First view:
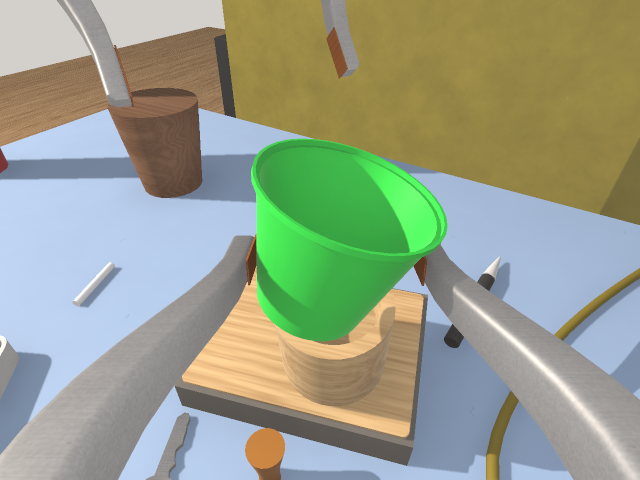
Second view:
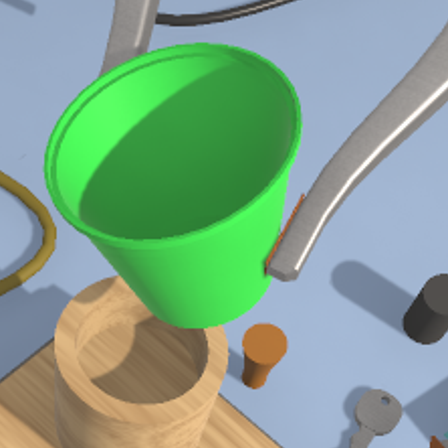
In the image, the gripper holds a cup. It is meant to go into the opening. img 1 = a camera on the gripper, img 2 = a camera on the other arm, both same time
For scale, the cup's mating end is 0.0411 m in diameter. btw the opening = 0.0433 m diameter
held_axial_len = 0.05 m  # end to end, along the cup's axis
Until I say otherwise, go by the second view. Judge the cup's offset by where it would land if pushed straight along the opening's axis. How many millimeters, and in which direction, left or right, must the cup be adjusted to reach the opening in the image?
13.5 mm, left
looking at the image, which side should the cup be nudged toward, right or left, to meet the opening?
left
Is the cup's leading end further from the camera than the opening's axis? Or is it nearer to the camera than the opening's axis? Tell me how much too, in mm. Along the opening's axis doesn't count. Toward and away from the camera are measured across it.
Further, 12.5 mm
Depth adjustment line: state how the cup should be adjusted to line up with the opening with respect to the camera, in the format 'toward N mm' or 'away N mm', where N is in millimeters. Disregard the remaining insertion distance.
toward 12.5 mm
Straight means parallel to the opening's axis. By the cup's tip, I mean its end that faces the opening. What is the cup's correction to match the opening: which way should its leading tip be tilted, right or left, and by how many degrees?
Left, 20 degrees
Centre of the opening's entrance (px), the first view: [333, 302]
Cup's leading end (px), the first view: [310, 297]
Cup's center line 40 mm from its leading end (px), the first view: [342, 213]
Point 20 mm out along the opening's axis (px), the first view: [333, 275]
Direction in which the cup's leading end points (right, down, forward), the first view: [-0.28, 0.75, 0.60]
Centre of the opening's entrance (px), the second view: [142, 345]
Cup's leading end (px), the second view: [204, 270]
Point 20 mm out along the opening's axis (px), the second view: [149, 308]
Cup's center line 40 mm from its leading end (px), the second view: [176, 168]
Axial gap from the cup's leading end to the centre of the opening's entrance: 27.4 mm
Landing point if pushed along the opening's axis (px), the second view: [190, 323]
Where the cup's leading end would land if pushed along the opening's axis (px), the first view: [313, 333]
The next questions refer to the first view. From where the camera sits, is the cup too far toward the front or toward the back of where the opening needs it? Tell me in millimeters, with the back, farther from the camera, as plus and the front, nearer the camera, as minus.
-15.6 mm
